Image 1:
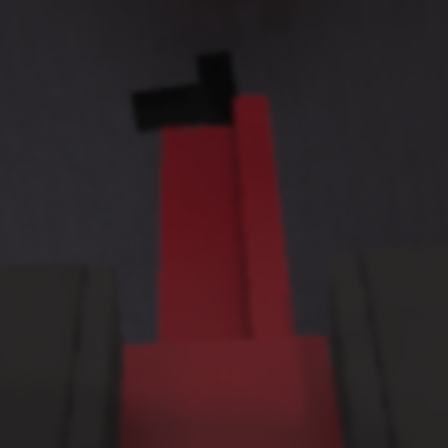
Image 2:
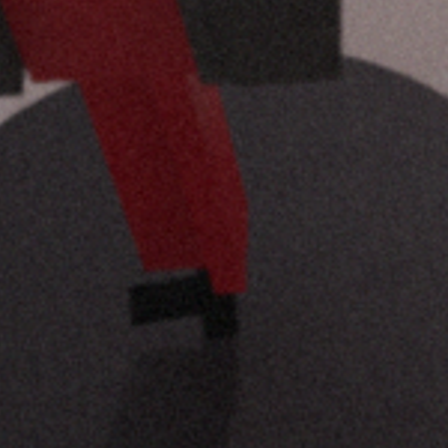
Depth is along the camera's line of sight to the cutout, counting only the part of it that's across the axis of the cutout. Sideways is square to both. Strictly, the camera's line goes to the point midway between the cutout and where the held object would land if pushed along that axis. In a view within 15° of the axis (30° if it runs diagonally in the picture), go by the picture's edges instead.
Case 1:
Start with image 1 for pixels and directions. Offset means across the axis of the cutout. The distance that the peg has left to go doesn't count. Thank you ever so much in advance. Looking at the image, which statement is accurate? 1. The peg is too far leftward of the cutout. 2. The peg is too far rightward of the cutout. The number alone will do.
2

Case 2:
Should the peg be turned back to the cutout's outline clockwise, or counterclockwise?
counterclockwise

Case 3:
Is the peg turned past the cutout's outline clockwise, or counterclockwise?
clockwise

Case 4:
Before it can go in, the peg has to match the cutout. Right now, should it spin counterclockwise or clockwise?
counterclockwise
